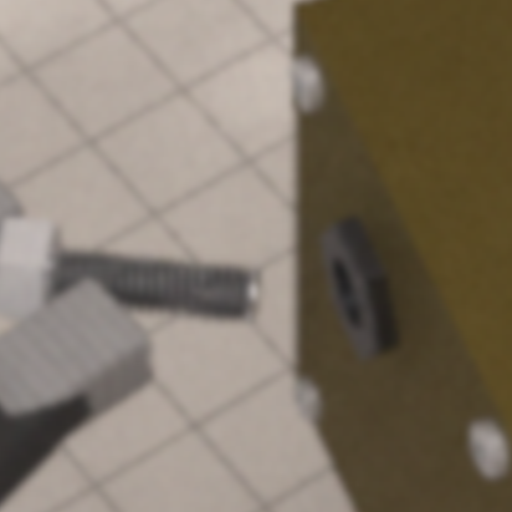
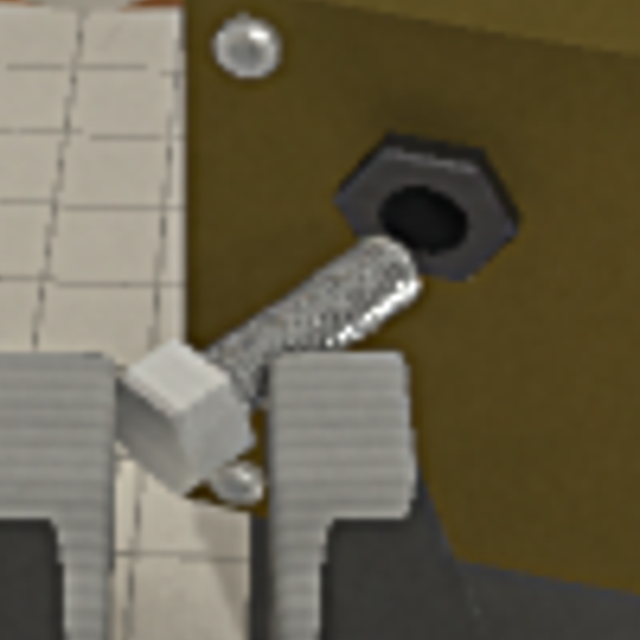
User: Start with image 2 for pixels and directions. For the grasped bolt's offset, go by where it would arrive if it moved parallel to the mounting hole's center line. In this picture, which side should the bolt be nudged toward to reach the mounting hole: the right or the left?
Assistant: It should be nudged toward the right.
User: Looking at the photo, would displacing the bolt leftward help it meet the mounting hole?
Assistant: No
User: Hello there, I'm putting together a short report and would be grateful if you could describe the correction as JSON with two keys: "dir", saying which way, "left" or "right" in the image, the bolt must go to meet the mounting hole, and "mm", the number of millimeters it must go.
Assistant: {"dir": "right", "mm": 1}
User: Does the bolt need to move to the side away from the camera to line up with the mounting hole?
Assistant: Yes
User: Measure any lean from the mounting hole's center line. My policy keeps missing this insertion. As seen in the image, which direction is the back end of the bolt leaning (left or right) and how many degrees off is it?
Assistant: Left, 28 degrees
